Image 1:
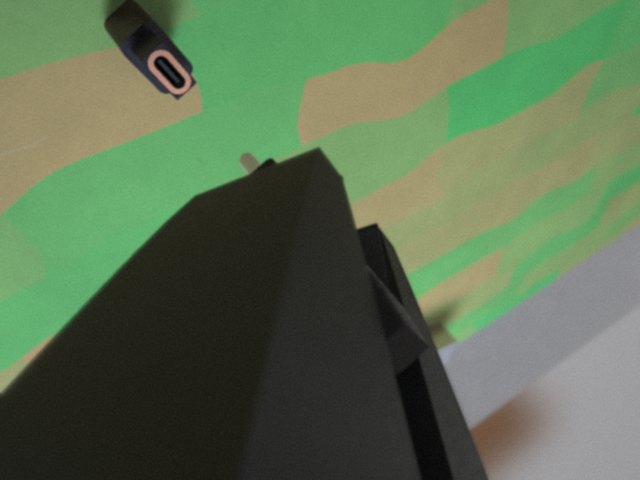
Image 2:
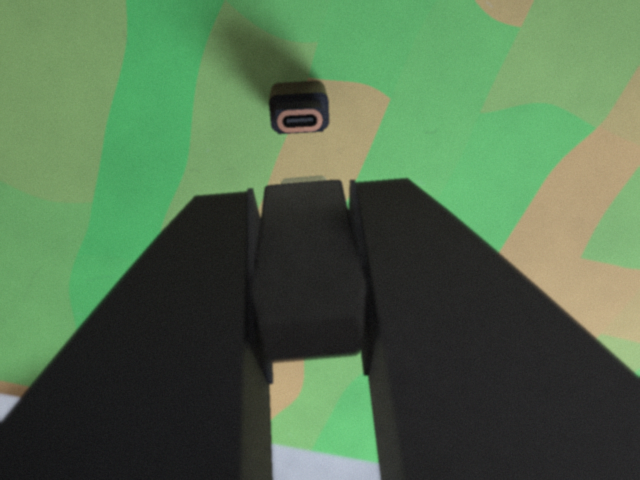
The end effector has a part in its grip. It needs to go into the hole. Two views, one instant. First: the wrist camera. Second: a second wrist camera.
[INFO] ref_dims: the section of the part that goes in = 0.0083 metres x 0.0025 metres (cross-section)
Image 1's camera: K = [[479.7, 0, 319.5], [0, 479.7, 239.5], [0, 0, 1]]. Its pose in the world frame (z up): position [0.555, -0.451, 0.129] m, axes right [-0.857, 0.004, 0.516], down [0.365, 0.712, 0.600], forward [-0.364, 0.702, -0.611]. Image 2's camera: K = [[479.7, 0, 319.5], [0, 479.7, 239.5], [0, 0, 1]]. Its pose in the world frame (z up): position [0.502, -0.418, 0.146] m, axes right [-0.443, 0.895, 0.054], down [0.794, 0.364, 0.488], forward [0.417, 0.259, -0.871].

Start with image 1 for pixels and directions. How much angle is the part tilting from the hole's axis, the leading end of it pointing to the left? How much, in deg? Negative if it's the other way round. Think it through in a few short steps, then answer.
Leading end at (255, 168)
30 mm back along its center line: (351, 289)
If it were straight, that would be at (355, 285)
The difference has a component of 4.4 px to the left
At about 7.1 px/mm, that's 4.4 / 7.1 = 0.6 mm
Its rear end leans asin(0.6 / 30) = 1° that way, so its leading end points to the right
=> -1
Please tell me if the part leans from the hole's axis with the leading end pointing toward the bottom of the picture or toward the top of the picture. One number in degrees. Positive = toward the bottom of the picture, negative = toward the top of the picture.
0
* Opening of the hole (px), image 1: (170, 72)
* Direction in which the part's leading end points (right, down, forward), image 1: [-0.50, -0.61, 0.61]
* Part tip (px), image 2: (303, 182)
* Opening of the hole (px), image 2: (299, 121)
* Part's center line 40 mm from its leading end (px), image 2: (312, 335)
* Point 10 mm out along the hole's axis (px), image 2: (300, 132)
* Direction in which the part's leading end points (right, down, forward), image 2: [-0.05, -0.51, 0.86]
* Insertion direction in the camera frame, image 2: [-0.05, -0.49, 0.87]
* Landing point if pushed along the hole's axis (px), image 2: (299, 118)
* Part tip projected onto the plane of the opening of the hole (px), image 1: (172, 70)
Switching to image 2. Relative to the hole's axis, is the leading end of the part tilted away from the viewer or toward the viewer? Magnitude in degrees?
Toward, 1°
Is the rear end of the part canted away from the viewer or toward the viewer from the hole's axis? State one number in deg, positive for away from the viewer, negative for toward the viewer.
1
